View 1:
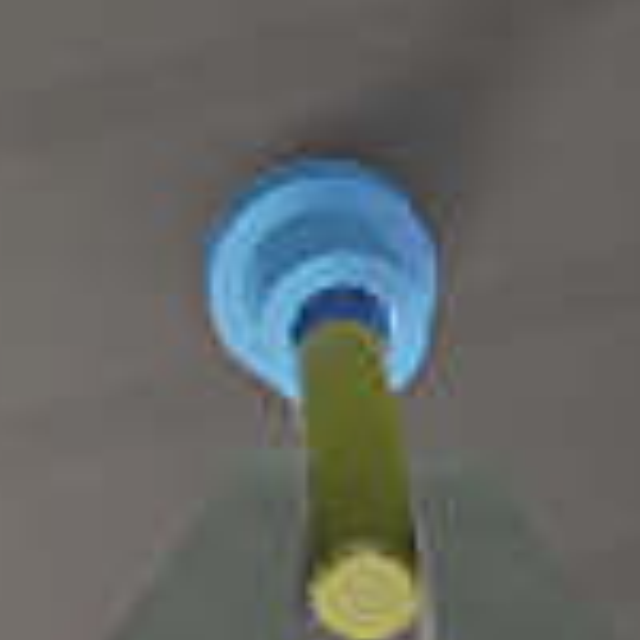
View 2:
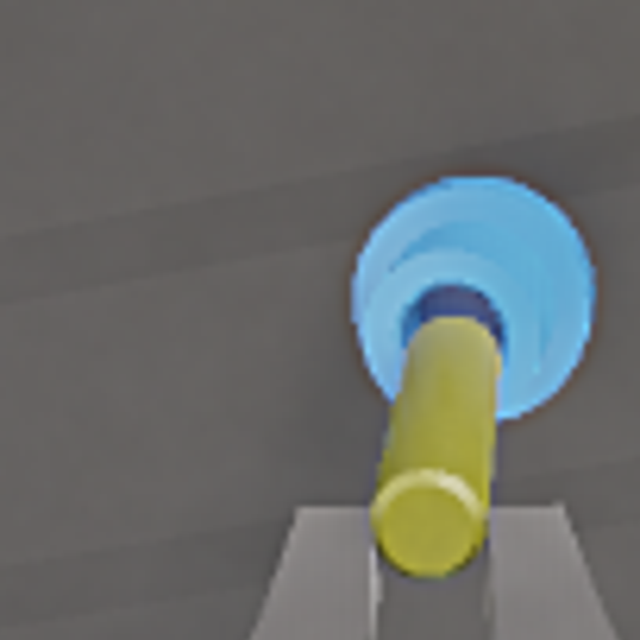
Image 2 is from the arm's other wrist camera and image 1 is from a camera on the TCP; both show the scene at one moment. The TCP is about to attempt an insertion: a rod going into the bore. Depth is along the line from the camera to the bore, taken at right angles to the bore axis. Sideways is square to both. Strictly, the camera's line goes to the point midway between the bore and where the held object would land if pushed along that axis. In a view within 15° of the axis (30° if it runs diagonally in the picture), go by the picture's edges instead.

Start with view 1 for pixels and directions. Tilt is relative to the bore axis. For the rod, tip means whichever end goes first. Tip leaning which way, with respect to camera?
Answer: Away from the camera.

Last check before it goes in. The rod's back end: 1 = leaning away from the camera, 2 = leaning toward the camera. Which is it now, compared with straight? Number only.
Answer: 2

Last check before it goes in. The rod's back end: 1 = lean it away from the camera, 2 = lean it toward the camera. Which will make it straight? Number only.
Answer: 1

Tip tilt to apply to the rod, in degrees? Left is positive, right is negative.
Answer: +6°

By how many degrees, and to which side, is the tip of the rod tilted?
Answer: 6° to the right

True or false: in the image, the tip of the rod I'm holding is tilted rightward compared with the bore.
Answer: True

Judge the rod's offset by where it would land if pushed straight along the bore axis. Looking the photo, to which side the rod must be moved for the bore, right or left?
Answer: Right

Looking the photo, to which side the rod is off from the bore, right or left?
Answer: Left

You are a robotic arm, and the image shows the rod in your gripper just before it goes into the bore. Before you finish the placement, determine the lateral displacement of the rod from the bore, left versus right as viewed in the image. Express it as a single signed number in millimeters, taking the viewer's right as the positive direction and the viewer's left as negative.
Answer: -0.7 mm
